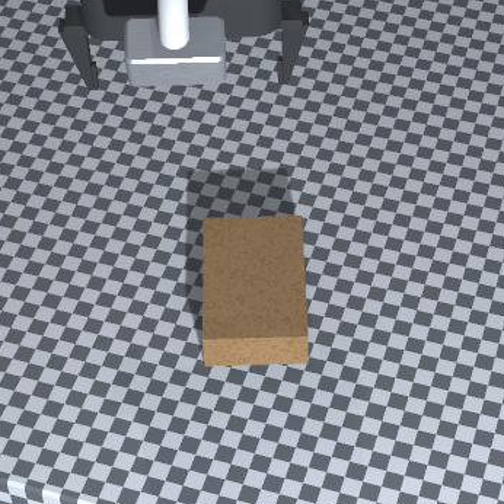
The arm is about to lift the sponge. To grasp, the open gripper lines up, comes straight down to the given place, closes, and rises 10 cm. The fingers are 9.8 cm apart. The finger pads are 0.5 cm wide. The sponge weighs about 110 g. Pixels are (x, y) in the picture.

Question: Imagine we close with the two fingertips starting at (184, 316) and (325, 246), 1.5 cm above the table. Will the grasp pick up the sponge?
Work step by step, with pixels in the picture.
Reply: Way in: clear.
The fingers overlap it by 1.0 cm from their tips.
Width at the pads: 7.1 cm
Once gripped, the pads press on it about 30° from head-on.
Weight: about 110 g
Center of mass: (254, 289), 0.3 cm horizontally from the middle of where it's gripped
The pads can hold that.
Answer: Yes.
